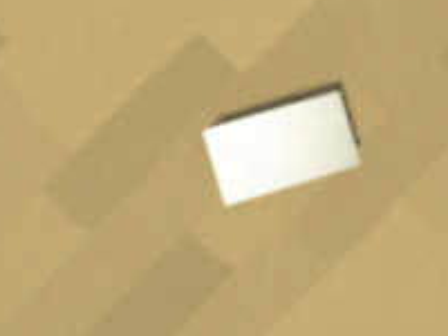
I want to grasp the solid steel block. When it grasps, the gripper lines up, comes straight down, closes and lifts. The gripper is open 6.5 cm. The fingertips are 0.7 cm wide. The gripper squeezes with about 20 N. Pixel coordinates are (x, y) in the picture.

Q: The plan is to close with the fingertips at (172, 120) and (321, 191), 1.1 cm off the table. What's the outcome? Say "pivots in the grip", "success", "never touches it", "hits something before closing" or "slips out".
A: slips out
